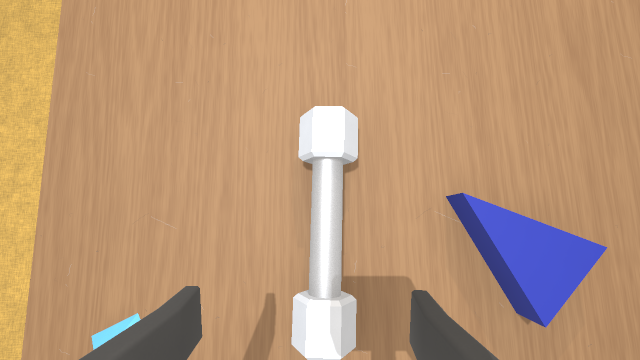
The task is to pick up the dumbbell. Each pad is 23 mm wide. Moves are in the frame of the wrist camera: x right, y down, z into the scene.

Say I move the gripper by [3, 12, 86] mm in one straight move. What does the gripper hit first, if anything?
Nothing
